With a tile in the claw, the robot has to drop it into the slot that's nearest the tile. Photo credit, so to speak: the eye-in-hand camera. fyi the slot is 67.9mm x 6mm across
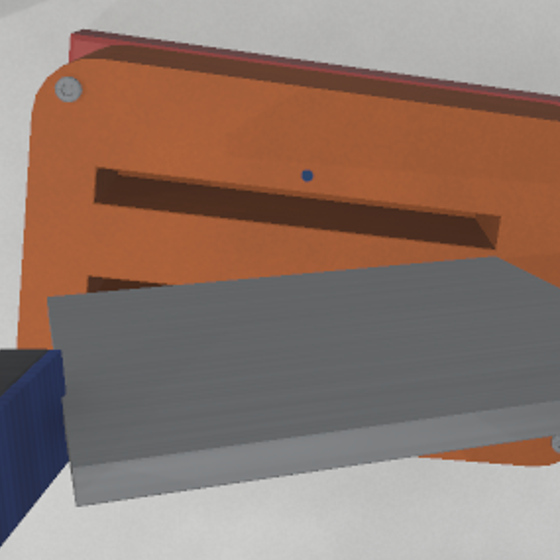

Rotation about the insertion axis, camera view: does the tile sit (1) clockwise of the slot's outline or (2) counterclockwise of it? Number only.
2
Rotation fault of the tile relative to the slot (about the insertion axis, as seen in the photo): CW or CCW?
CCW
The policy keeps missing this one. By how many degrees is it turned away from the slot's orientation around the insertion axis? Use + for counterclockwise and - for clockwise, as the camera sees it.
9°
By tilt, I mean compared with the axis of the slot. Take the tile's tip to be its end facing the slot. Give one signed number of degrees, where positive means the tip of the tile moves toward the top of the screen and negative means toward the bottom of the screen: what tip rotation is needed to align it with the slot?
2
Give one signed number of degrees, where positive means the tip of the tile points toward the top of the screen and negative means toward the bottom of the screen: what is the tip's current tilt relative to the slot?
-2
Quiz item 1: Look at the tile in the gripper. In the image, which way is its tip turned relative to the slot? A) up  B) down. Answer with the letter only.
B
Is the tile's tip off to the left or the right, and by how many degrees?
The left, 13°
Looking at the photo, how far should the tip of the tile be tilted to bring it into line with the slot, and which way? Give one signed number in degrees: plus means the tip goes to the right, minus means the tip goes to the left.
13°
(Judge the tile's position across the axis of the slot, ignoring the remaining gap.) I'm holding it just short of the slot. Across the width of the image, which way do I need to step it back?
To the right.
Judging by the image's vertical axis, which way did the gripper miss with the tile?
Down
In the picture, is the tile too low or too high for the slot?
It's too low in the picture.
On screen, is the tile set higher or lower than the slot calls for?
lower
